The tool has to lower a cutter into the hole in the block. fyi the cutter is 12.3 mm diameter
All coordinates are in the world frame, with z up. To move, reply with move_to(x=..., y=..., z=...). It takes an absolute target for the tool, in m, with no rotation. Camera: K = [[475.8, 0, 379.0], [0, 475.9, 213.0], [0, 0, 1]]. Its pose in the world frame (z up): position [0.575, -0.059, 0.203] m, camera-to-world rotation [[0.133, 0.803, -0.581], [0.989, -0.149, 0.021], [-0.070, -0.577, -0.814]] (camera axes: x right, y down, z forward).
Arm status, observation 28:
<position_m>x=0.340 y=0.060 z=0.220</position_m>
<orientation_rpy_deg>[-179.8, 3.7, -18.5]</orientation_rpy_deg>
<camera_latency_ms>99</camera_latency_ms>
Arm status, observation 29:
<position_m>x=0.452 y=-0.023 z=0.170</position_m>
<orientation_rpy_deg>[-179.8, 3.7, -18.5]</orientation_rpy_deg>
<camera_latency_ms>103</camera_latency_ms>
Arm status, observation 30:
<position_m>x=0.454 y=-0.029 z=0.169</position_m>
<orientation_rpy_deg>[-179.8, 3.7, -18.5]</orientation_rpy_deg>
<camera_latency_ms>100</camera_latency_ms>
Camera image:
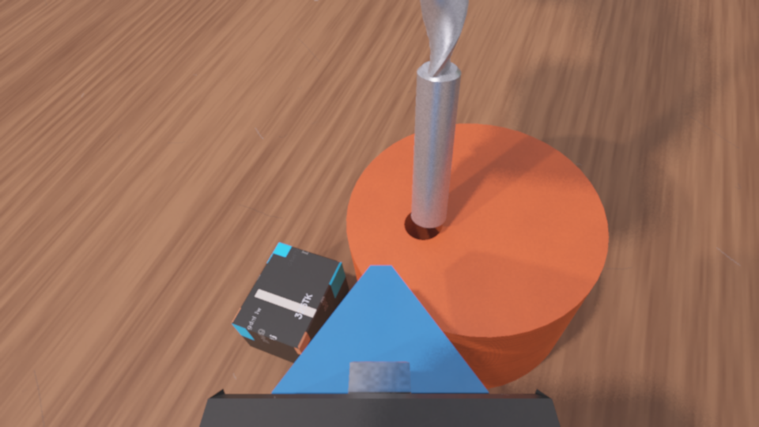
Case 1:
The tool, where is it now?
x=0.454 y=-0.029 z=0.169
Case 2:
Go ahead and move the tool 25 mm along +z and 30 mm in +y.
move_to(x=0.454, y=0.001, z=0.194)
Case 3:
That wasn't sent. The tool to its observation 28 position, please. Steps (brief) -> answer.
Now at x=0.454 y=-0.029 z=0.169
Move by x=-0.114 y=0.089 z=0.051
x: 0.454 - 0.114 = 0.340
y: -0.029 + 0.089 = 0.060
z: 0.169 + 0.051 = 0.220
=> move_to(x=0.340, y=0.060, z=0.220)
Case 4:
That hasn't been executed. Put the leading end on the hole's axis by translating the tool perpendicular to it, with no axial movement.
move_to(x=0.453, y=-0.031, z=0.169)
